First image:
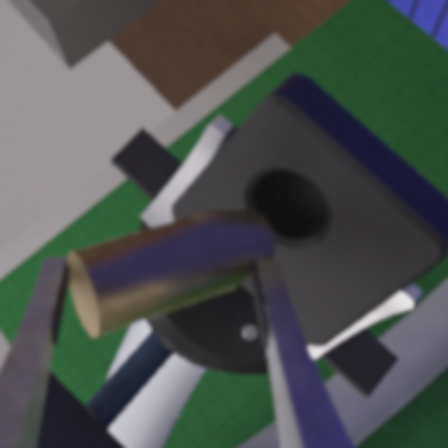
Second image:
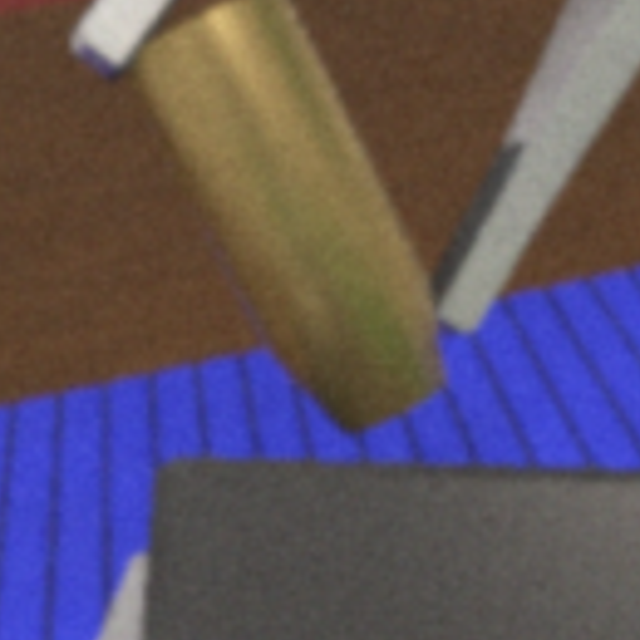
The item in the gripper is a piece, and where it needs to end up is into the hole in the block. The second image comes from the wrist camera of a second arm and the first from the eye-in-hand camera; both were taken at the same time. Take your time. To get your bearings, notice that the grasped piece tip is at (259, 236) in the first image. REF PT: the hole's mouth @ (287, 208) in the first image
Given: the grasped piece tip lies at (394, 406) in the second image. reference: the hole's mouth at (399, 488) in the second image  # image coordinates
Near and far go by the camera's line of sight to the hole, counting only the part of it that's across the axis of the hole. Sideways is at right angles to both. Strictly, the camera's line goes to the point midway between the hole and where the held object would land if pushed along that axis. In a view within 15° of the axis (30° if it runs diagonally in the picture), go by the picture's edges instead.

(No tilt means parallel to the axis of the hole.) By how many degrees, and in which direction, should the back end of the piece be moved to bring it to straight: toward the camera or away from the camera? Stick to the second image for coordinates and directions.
20°, away from the camera
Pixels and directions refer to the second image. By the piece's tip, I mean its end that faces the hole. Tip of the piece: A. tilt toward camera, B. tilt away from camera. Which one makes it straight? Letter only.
A
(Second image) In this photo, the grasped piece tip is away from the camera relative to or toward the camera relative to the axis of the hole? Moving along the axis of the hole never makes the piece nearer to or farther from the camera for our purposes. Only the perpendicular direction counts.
toward
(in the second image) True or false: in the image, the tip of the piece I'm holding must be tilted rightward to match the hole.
False
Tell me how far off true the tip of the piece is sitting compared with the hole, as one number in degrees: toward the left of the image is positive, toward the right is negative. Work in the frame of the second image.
-29°
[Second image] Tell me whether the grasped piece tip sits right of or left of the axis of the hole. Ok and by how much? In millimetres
left, 1 mm
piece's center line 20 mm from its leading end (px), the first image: (178, 262)
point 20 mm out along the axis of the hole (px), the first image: (252, 255)
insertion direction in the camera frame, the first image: [0.50, -0.37, 0.78]
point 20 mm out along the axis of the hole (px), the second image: (406, 293)
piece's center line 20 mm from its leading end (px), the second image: (302, 225)
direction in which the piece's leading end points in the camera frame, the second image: [0.45, 0.89, 0.10]
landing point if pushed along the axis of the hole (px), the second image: (391, 483)
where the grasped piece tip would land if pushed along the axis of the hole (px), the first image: (272, 219)
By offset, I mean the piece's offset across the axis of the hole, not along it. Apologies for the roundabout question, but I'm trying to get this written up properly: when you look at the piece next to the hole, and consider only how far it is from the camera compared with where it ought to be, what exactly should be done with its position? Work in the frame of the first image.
Move it closer to the camera
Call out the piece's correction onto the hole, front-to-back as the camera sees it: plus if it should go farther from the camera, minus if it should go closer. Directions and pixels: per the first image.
-5 mm
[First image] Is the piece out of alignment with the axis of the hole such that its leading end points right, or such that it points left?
right
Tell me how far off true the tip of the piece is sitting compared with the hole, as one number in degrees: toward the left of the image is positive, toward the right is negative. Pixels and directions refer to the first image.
-30°
